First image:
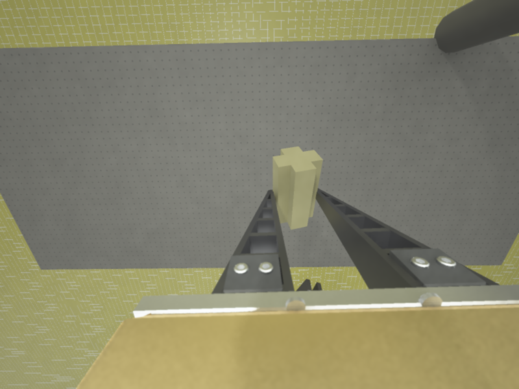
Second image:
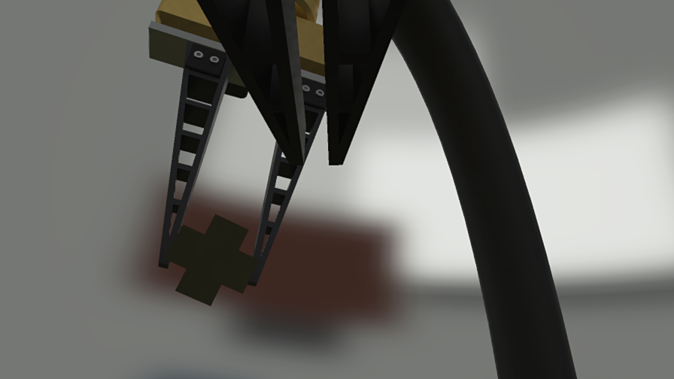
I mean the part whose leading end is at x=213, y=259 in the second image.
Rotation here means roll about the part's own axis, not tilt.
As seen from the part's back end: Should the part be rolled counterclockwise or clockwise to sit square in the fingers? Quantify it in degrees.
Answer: Clockwise, 12°
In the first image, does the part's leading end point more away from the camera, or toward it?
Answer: Away
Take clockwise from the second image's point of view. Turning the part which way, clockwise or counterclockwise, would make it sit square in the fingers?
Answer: Counterclockwise
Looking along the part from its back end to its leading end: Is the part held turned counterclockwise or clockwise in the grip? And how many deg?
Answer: Counterclockwise, 12°
